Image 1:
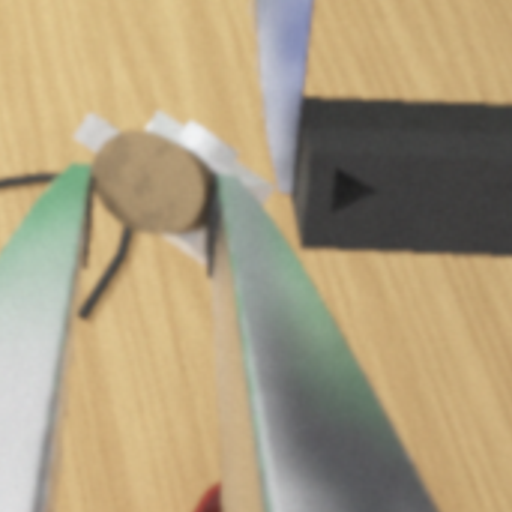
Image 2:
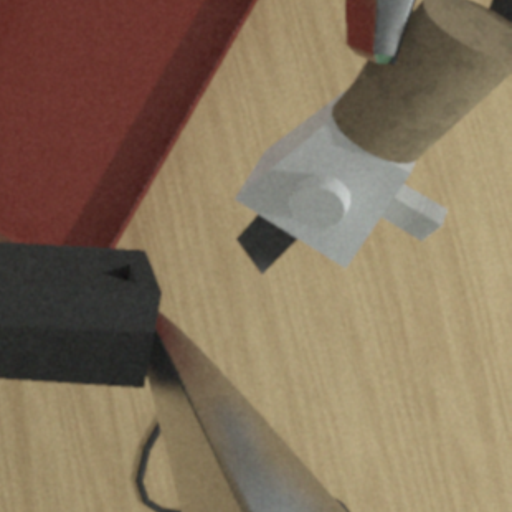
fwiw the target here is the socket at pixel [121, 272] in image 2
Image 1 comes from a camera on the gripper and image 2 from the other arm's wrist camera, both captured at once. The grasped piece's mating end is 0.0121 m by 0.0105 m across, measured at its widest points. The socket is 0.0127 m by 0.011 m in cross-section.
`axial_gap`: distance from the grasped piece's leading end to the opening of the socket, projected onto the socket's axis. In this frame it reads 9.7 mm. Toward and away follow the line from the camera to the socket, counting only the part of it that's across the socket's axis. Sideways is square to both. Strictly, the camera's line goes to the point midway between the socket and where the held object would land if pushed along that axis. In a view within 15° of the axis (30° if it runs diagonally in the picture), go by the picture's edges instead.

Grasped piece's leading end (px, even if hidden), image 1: (200, 194)
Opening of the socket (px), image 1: (348, 190)
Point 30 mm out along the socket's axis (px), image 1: (368, 257)
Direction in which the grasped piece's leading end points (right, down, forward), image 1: [0.19, 0.13, 0.97]
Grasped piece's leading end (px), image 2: (257, 253)
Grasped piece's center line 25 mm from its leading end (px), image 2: (312, 197)
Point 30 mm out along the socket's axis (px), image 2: (136, 172)
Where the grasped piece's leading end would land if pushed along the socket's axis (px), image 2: (249, 284)
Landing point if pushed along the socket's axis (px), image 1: (198, 174)
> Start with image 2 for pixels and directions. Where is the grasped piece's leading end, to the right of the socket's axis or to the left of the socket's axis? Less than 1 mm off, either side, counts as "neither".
Right
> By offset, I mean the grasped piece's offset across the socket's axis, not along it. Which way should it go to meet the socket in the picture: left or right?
Left
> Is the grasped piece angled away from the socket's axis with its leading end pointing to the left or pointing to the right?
Left
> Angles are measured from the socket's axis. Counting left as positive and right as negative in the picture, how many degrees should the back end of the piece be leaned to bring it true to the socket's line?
18°
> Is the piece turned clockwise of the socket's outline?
Yes.
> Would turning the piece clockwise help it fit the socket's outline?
No.
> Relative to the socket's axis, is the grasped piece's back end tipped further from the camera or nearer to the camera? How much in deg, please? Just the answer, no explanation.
26° nearer
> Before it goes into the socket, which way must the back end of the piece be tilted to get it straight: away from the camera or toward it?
The back end must be tilted 26° away from the camera.
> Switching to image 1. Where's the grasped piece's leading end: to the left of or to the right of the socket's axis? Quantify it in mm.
34.0 mm left
